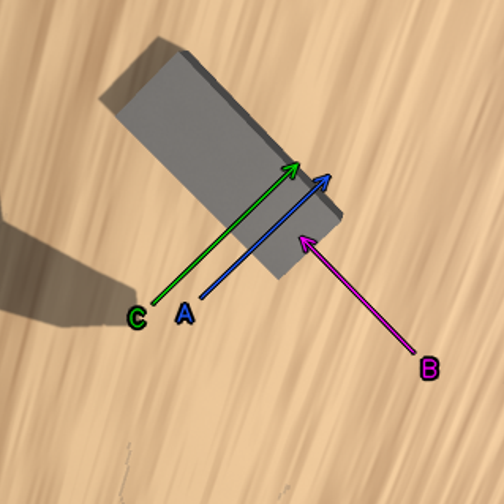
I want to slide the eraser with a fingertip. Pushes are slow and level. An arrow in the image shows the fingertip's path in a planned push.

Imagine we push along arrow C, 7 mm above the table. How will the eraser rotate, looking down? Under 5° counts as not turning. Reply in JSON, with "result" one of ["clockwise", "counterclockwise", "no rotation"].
{"result": "counterclockwise"}
